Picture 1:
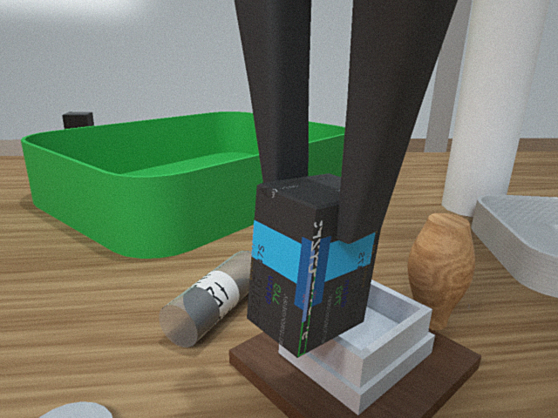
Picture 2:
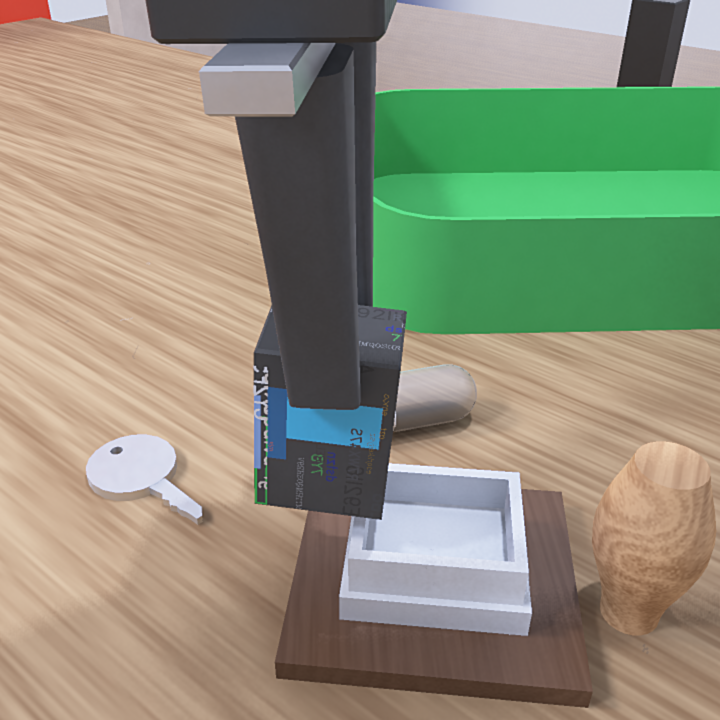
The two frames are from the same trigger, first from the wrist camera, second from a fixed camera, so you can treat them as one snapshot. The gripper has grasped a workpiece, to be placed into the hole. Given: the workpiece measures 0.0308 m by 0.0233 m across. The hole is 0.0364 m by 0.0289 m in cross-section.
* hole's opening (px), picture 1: (360, 309)
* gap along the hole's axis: 7.8 mm
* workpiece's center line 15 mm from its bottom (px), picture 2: (327, 435)

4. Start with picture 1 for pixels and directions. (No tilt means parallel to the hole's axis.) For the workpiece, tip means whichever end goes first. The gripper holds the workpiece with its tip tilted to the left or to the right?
The tip is tilted to the left.

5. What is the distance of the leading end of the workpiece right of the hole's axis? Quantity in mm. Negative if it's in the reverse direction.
-18.4

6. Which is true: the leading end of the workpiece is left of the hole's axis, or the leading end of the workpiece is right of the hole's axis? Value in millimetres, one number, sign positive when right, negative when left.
-18.4
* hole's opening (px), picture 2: (439, 512)
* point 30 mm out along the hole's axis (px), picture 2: (446, 419)
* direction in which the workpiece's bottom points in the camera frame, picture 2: [-0.07, 0.81, 0.58]
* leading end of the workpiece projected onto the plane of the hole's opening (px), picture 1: (304, 341)
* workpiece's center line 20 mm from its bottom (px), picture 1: (313, 266)
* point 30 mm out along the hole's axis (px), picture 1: (368, 236)
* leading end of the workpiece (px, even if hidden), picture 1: (305, 321)
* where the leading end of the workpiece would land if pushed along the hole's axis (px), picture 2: (325, 502)

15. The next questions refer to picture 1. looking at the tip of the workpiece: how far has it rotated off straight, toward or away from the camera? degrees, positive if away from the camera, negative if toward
-3°

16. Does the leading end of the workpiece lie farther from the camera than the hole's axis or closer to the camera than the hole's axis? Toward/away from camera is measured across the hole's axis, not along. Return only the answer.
closer

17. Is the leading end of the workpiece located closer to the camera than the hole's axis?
yes
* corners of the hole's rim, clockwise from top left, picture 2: (372, 469), (508, 479), (515, 562), (361, 549)
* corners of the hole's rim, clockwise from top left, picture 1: (299, 310), (359, 278), (421, 308), (361, 350)
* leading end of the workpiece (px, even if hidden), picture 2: (324, 480)

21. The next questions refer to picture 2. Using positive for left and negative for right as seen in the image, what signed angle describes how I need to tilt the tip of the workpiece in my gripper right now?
-4°
